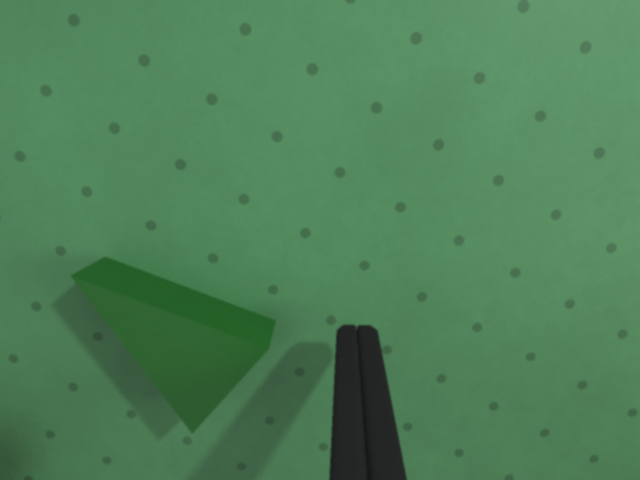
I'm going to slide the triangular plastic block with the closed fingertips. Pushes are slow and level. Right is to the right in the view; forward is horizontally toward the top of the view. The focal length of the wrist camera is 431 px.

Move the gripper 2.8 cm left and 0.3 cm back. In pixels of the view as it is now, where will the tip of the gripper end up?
[250, 341]

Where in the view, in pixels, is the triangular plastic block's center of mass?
[189, 339]

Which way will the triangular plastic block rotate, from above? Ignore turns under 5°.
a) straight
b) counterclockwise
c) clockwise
a

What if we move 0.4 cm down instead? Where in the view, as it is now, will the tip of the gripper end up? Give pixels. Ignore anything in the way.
[355, 325]

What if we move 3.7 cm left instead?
[219, 331]

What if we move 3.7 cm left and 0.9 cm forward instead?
[216, 299]
